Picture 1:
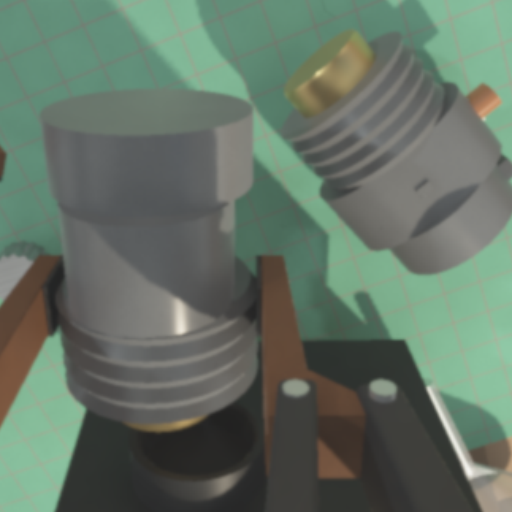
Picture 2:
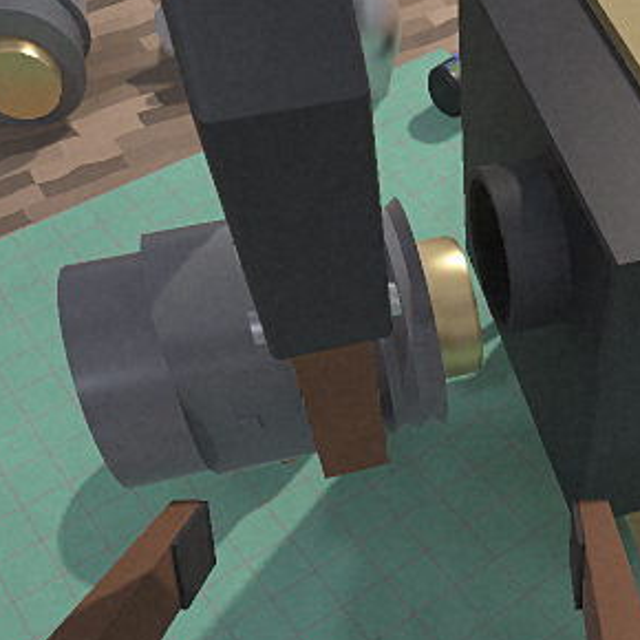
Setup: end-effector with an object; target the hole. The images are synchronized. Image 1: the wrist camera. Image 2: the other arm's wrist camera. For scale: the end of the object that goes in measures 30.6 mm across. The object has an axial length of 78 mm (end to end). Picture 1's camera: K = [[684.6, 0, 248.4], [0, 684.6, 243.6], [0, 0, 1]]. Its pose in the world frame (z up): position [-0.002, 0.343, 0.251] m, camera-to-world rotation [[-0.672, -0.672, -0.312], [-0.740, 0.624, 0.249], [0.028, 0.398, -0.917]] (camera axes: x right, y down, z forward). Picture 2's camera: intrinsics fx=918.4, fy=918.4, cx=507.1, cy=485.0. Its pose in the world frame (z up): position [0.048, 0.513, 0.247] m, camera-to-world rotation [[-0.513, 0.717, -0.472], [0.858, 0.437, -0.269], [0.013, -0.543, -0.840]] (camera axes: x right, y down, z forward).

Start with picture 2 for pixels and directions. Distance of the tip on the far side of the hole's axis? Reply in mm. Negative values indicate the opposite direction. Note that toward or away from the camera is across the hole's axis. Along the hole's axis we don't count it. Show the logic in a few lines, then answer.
Picture 2: tip at (465, 304), hole at (489, 253)
Picture 1: tip at (164, 396), hole at (198, 432)
Let g be the gap along the axis, d the offset away from picture 2's camera, and s the offset downward in picture 2
s ≈ 9.8 mm
In picture 2 it looks 7.5 mm out along the axis: 0.98 g + 0.2 d = 7.5
In picture 1 it looks -8.6 mm across the axis (right is positive): 0.75 d - 0.67 s = -8.6
Solving: g = 8.2 mm, d = -2.7 mm
So: -2.7
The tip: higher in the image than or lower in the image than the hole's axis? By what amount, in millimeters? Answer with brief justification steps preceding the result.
Tip at (465, 304), hole at (489, 253)
Gap along the axis ≈ 8.3 mm
Pushed straight in, it lands at (500, 296)
Its miss has a component of 44.6 px down in the image
Scale that way ≈ 4.57 px/mm
Offset = 44.6 / 4.57 = 9.8 mm
So: 9.8 mm lower
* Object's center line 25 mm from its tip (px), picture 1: (160, 315)
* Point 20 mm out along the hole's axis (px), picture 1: (195, 369)
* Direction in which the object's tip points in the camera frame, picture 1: [0.00, 0.92, 0.40]
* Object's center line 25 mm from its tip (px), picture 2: (354, 327)
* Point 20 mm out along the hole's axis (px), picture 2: (402, 271)
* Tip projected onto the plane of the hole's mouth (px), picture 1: (166, 421)
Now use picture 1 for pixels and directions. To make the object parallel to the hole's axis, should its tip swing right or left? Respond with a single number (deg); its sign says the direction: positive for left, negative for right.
0
